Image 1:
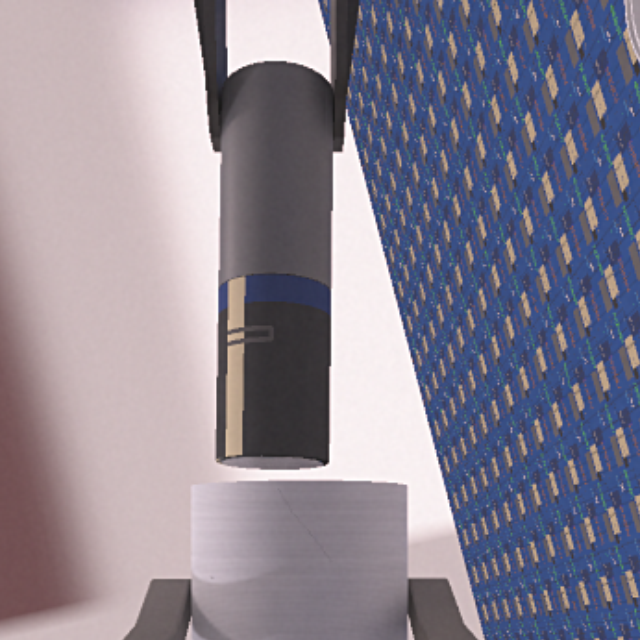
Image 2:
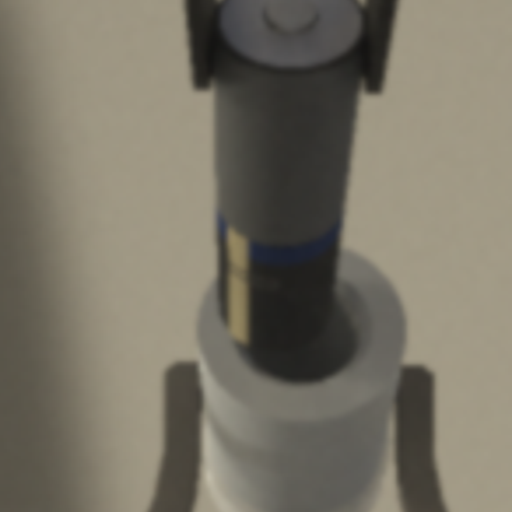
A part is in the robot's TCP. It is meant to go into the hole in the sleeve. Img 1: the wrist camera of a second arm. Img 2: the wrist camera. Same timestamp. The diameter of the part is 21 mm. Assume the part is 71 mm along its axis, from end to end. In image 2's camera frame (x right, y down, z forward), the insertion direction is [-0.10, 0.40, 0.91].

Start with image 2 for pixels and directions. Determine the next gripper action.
Swing the part's back end 2.1° to the near side, pivoting on its tip. Move the part 5 mm right and 2 mm to the near side. Then guide it straight in.
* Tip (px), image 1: (272, 464)
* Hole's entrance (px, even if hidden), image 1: (299, 486)
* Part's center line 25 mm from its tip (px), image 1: (274, 329)
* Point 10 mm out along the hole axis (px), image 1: (299, 431)
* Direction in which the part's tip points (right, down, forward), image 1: [-0.01, 1.00, -0.04]
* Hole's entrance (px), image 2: (302, 325)
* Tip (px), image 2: (275, 303)
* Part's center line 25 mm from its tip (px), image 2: (279, 220)
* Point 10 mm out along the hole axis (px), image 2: (303, 297)
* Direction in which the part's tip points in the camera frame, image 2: [-0.12, 0.43, 0.90]
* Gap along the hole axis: 4 mm
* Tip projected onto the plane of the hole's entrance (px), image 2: (275, 315)
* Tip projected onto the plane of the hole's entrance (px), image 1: (272, 487)
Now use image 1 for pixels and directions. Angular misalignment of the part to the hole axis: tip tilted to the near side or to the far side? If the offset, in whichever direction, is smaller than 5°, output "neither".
neither
